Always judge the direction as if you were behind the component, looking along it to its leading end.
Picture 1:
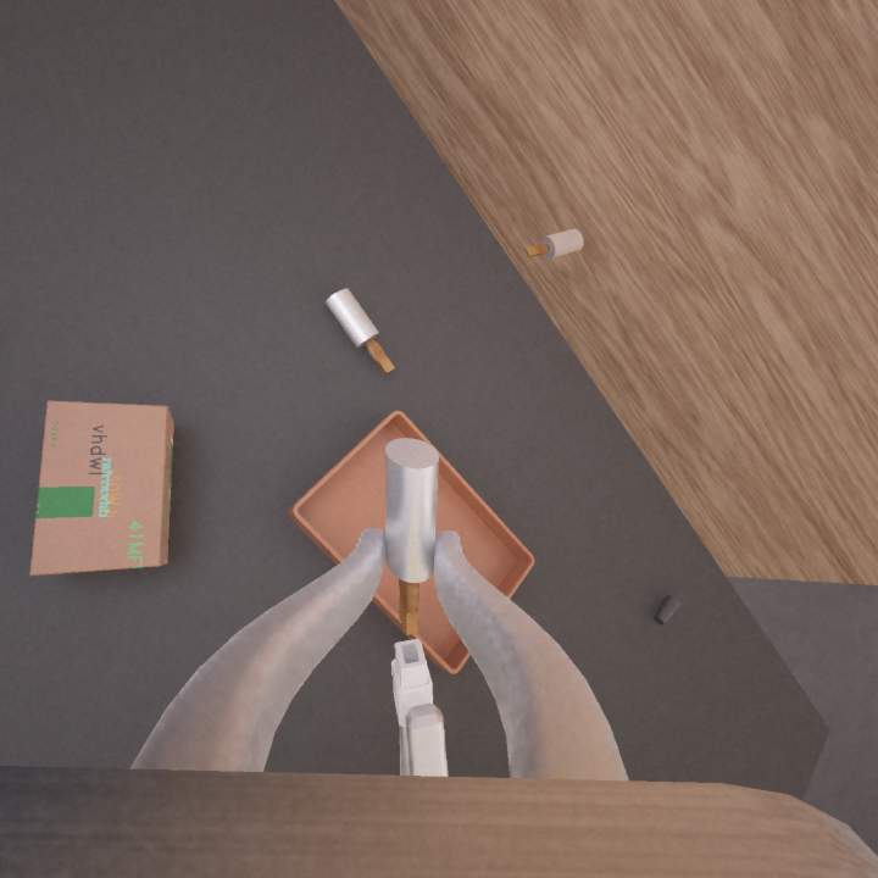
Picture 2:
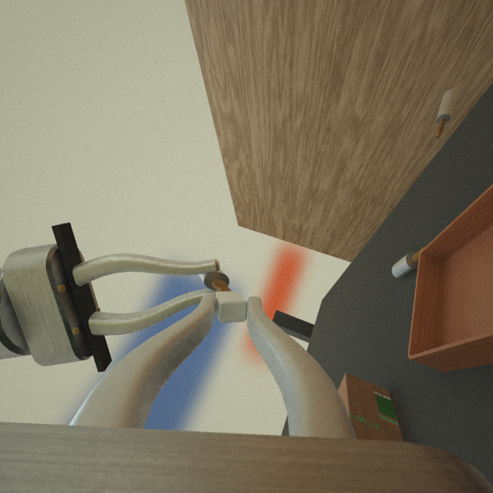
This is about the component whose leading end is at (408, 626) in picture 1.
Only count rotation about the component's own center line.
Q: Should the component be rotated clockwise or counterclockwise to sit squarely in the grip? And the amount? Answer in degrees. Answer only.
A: 21 deg clockwise
